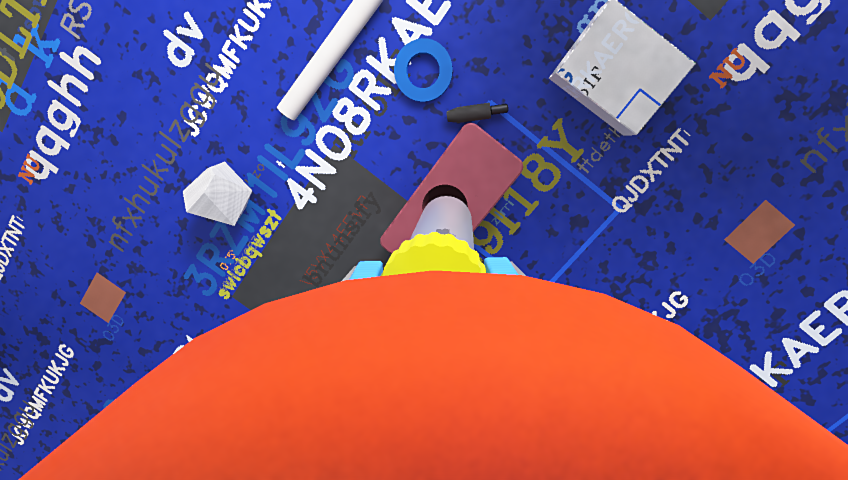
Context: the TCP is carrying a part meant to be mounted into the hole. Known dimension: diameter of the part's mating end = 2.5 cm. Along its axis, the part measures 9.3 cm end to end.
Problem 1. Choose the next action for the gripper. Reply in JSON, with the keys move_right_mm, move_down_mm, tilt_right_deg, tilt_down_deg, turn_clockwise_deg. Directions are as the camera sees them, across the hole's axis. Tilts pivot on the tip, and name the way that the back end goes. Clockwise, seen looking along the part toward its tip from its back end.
{"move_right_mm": -2.2, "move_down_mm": -2.2, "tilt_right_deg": 0, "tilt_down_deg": -2, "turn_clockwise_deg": 0}
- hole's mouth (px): (444, 207)
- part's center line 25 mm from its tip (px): (444, 233)
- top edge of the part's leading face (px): (446, 198)
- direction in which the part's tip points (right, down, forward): [0.08, -0.28, 0.96]
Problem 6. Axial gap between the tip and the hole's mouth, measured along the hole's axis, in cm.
Hard to tell from nearly end-on: probably 1.7 to 4.1 cm. A side view would settle it.
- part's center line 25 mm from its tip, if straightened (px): (443, 231)
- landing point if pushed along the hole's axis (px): (448, 211)
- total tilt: 2.0°
